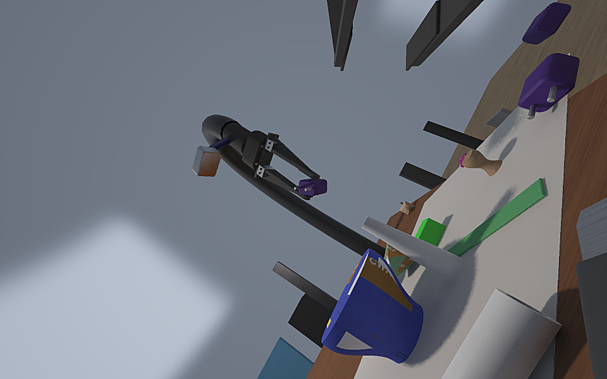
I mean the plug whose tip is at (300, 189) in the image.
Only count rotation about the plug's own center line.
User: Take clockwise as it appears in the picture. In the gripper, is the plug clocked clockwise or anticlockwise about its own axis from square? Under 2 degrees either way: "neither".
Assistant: anticlockwise
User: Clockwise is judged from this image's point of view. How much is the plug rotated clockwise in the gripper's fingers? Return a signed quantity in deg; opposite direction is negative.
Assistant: -23.5
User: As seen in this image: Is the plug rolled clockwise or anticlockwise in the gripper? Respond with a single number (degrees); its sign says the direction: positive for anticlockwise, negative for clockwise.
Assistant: 23.5
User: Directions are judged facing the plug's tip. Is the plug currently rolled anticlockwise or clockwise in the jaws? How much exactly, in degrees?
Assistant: anticlockwise, 23.5 degrees
